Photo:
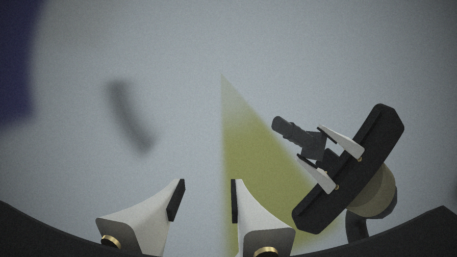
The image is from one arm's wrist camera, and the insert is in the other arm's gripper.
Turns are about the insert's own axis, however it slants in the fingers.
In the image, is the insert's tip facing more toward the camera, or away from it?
toward
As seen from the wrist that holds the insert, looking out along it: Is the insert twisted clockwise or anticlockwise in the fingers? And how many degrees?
29° clockwise
